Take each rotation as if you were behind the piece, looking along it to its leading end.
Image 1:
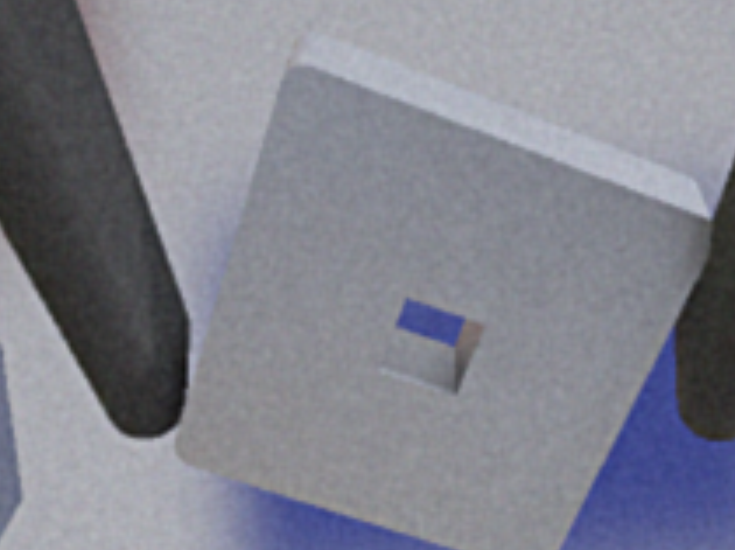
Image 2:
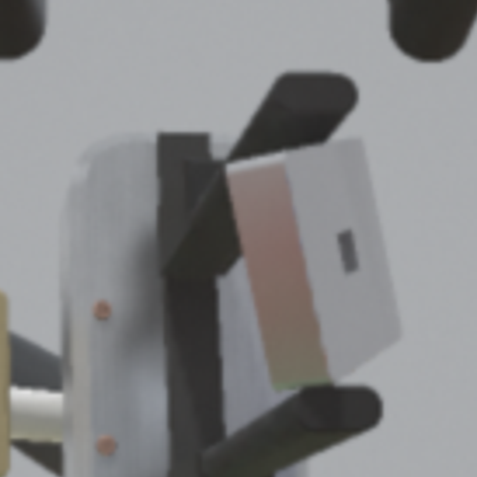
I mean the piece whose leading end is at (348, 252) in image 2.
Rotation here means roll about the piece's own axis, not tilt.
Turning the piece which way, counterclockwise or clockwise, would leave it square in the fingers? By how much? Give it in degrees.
Counterclockwise, 20 degrees
